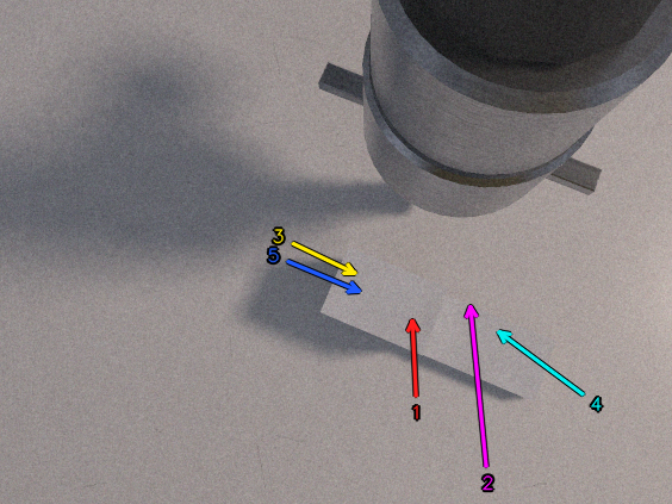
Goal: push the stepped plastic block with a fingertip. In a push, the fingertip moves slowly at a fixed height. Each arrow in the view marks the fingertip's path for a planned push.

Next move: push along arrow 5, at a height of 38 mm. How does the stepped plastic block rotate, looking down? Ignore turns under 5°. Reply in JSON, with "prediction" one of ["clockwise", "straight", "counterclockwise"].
{"prediction": "straight"}
